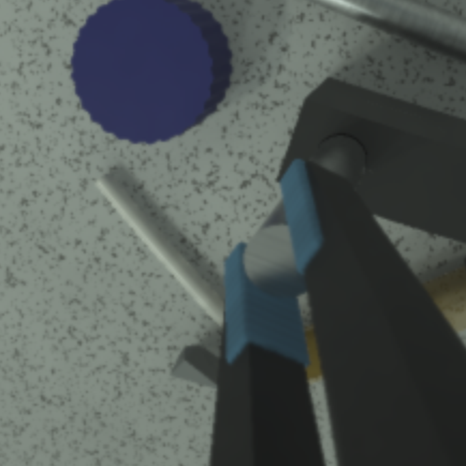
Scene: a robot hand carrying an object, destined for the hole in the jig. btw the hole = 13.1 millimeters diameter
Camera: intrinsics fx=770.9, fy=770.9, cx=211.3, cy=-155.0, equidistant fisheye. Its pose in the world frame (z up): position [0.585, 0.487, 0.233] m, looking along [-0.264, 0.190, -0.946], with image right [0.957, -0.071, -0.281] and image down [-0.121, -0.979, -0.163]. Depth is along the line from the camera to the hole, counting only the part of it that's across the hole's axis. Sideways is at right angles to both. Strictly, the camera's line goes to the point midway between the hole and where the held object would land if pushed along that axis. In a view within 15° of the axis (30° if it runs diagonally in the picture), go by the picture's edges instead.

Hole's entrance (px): (341, 158)
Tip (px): (340, 160)
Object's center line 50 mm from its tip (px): (306, 221)
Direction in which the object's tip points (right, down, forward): [0.28, 0.17, 0.95]
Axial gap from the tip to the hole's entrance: 2.2 mm
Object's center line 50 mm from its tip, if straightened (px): (306, 222)
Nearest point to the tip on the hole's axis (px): (340, 160)
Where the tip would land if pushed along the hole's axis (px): (341, 158)

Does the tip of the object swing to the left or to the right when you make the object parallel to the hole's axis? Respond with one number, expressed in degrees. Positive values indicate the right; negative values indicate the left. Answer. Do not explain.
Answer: 0

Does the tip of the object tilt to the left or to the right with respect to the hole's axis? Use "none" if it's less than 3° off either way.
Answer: none

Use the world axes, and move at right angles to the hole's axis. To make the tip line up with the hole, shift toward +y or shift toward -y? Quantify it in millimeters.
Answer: 0.0 mm

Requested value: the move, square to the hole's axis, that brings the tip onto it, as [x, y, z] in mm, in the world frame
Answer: [0.0, 0.0, 0.0]

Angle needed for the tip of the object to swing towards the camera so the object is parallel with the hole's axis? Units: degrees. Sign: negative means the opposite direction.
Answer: 0

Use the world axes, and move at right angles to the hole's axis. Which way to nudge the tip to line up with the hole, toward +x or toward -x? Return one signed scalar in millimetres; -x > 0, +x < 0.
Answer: 0.0

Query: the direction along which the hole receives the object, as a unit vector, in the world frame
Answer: [0.00, 0.00, -1.00]

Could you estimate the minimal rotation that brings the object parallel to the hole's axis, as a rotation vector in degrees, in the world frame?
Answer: [0, 0, 0]
